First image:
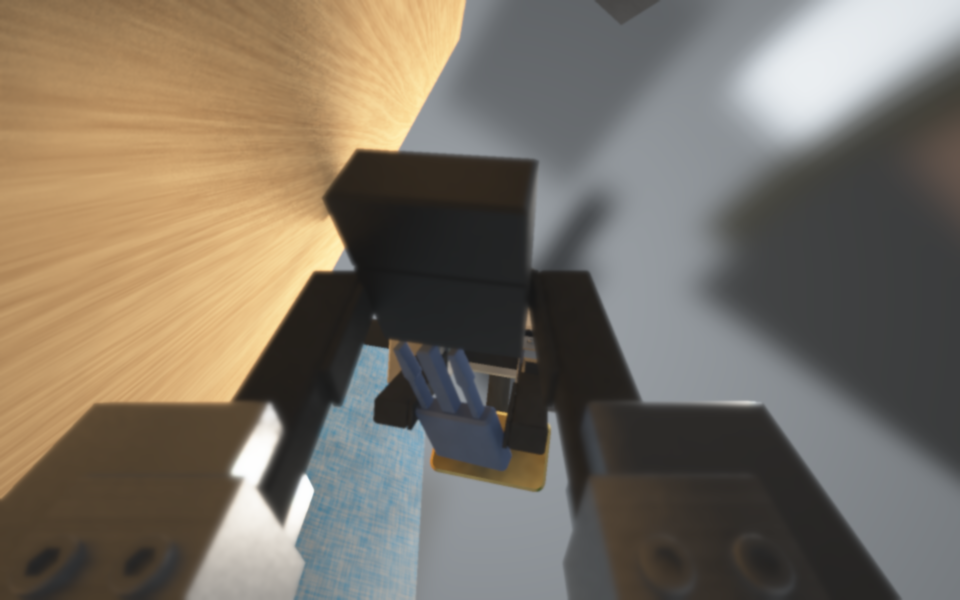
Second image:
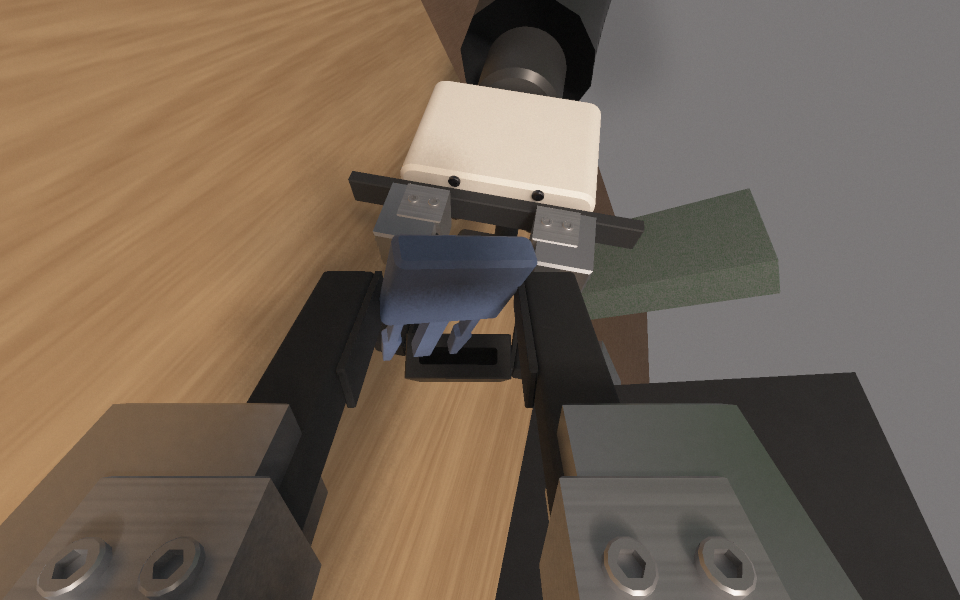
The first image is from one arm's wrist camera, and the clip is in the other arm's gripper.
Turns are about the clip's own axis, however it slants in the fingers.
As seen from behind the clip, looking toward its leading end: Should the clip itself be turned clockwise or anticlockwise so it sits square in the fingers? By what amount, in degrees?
13.3 degrees clockwise
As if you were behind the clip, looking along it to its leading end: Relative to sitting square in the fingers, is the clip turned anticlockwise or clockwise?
anticlockwise
